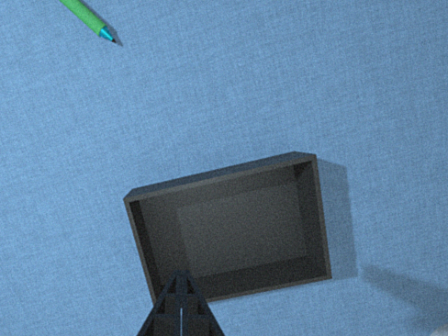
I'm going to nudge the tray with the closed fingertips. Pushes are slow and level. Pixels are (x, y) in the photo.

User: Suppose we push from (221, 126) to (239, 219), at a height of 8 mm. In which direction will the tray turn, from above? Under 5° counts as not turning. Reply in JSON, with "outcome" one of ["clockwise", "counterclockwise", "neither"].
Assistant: {"outcome": "clockwise"}
